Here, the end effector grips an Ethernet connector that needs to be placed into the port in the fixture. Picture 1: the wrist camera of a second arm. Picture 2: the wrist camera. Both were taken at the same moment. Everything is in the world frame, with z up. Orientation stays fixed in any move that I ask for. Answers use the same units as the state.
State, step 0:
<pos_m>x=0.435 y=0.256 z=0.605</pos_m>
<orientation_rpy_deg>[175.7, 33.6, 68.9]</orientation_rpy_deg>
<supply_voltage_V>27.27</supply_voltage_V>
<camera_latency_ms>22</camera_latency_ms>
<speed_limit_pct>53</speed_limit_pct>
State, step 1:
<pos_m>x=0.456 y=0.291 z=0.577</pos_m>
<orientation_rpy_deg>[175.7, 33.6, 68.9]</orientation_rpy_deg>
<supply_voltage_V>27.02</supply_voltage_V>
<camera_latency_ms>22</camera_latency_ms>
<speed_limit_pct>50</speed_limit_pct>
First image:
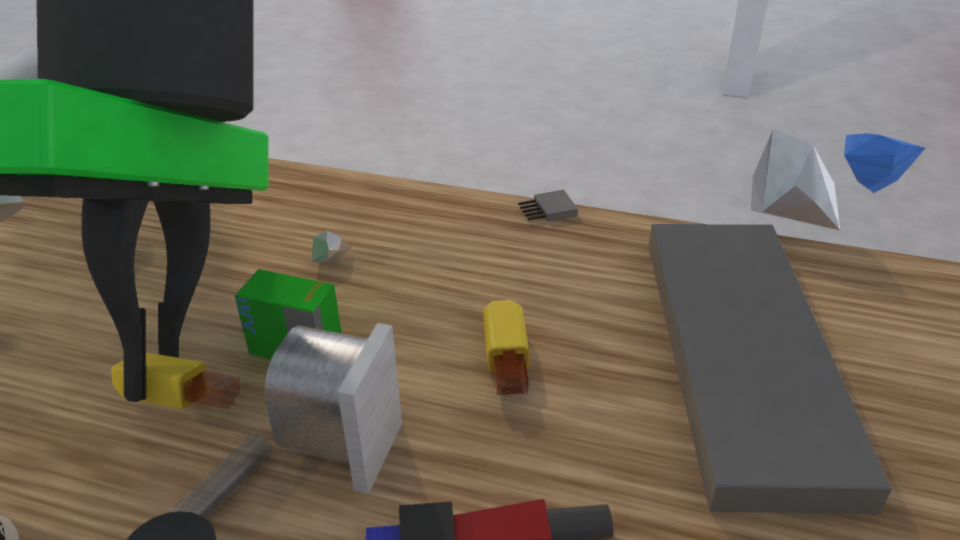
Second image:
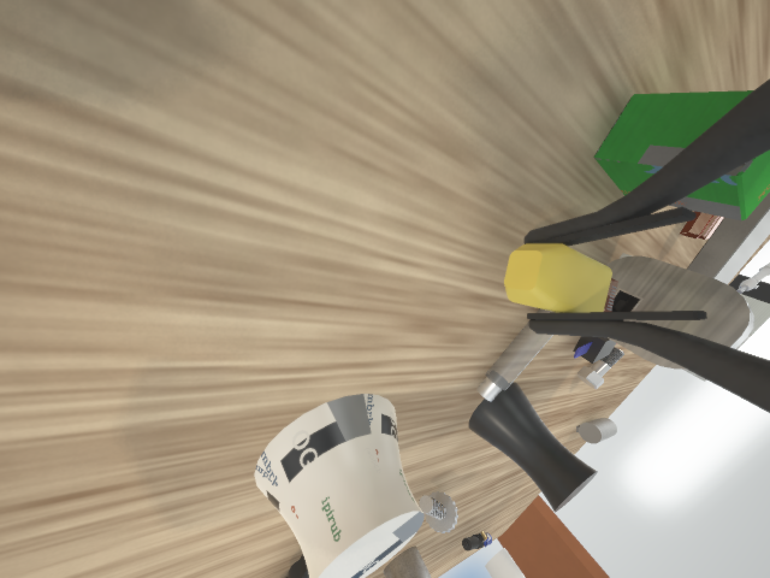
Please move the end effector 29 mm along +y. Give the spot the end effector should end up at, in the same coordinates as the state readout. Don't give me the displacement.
x=0.456 y=0.320 z=0.577
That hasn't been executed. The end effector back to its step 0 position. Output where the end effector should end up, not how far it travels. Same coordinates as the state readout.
x=0.435 y=0.256 z=0.605
